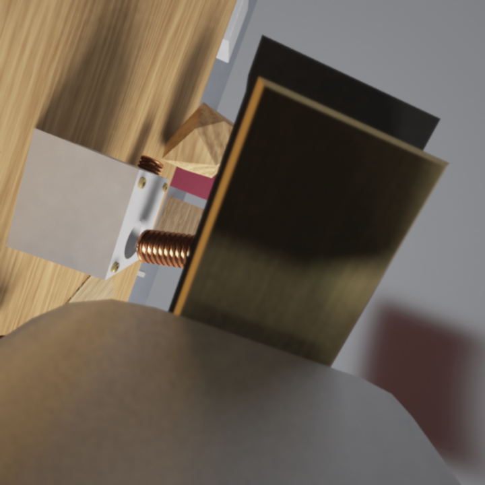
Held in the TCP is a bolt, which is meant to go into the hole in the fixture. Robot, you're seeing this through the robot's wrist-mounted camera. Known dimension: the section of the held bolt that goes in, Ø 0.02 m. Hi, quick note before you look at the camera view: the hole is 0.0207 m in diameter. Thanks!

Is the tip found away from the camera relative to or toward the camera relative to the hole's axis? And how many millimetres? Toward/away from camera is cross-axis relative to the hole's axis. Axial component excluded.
1.6 mm away
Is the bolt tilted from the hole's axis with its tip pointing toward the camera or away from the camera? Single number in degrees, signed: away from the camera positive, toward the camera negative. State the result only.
+18
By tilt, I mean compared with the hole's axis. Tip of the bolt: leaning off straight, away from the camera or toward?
Away
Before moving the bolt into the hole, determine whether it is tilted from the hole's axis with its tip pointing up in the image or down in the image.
Down
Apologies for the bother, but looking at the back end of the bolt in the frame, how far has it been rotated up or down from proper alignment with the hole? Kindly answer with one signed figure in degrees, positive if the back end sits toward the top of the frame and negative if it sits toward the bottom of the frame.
+11°
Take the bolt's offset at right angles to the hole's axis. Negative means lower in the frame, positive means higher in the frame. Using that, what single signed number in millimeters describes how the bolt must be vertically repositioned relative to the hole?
+1.7 mm
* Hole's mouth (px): x=135, y=238
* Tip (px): x=146, y=245
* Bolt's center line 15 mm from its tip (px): x=170, y=248
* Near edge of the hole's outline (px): x=130, y=236
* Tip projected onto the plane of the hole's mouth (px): x=135, y=241
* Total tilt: 21°
